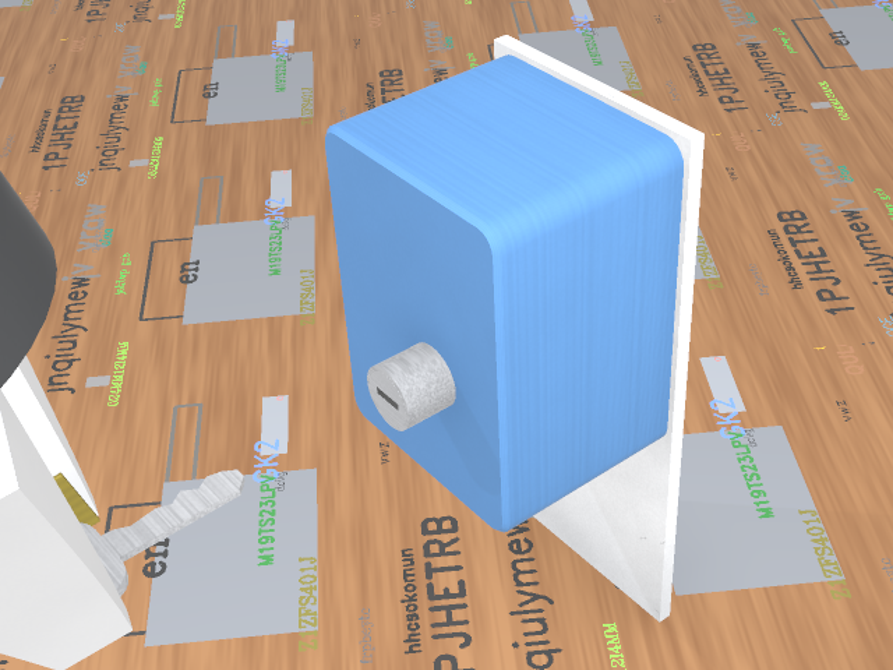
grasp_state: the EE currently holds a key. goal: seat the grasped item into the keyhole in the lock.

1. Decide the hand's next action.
It's lined up and straight, so slide it straight in.

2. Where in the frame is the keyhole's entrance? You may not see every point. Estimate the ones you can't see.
x=387, y=398

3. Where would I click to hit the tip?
x=241, y=475

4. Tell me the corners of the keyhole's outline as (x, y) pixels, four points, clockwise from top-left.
x=376, y=386, x=398, y=404, x=398, y=411, x=377, y=393

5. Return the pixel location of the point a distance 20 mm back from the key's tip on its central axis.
x=163, y=519

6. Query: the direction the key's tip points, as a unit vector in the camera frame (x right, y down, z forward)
[0.78, -0.43, 0.46]

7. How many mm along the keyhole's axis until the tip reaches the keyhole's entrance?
40.5 mm

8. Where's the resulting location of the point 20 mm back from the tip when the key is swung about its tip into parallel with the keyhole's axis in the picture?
x=162, y=517
